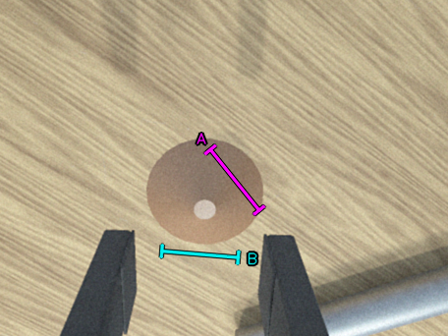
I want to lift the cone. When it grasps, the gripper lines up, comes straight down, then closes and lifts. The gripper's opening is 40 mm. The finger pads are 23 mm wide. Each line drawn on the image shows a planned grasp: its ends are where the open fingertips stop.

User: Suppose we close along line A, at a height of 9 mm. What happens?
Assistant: It slips out of the fingers as they lift.
